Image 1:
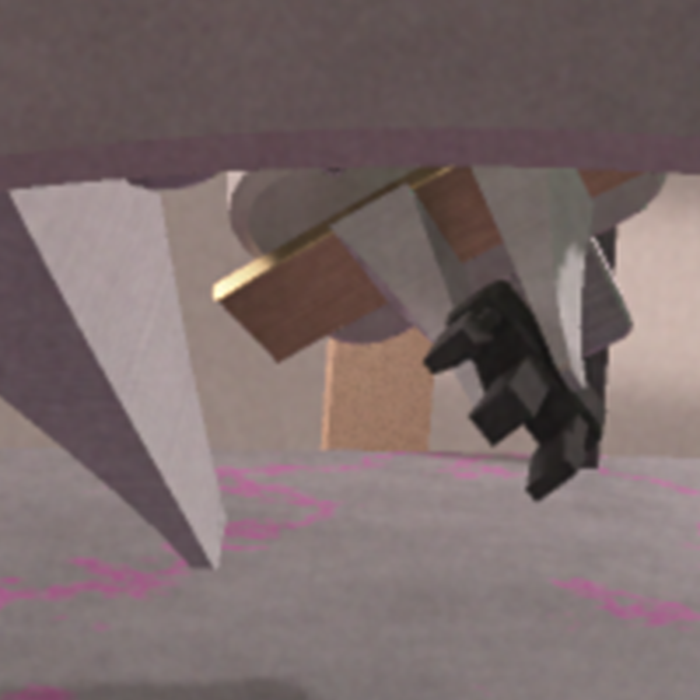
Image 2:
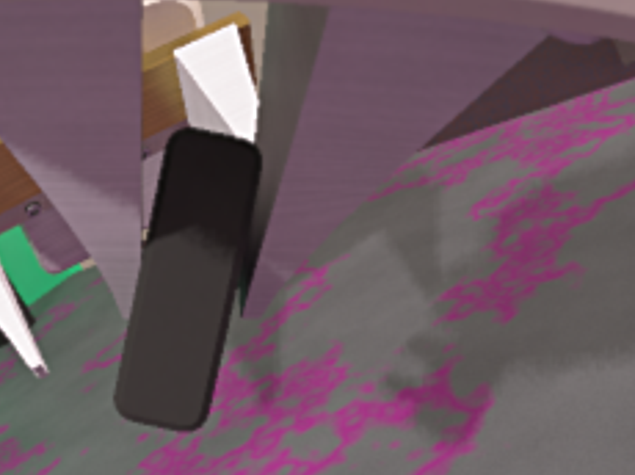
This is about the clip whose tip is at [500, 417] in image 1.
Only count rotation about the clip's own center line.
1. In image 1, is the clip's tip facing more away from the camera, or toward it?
Toward

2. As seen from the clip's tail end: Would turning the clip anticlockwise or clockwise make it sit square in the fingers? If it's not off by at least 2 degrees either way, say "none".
Anticlockwise

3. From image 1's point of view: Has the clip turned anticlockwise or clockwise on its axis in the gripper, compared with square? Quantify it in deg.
11 degrees anticlockwise
